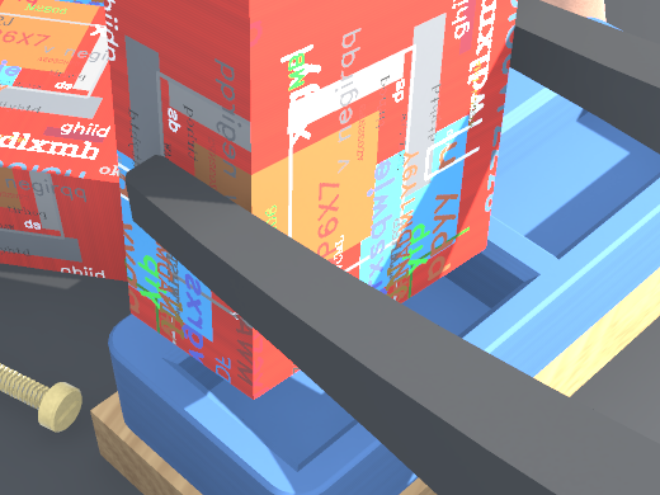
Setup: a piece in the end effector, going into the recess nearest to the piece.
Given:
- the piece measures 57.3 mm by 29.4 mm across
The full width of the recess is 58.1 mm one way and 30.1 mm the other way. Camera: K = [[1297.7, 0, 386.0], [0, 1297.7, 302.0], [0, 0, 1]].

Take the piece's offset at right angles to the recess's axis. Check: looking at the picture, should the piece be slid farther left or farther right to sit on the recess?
Farther right
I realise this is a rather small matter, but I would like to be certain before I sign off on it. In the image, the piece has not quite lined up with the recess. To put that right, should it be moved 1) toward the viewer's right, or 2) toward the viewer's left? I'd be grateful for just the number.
1
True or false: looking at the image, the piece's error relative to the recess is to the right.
False
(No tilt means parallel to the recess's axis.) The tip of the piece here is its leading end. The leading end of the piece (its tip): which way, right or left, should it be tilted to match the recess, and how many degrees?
Right, 2°
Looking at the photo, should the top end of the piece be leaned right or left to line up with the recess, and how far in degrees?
Left, 2°
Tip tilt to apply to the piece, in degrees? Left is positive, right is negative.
-2°
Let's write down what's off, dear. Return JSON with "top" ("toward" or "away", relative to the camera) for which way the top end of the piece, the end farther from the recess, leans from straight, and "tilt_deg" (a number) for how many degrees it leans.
{"top": "away", "tilt_deg": 9}
